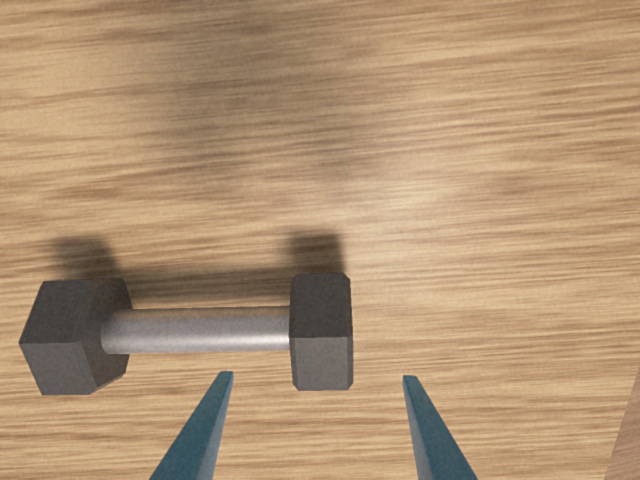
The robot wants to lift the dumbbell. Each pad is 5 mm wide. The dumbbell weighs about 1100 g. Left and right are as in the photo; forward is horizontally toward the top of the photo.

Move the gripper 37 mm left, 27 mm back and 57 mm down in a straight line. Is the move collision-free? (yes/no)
no
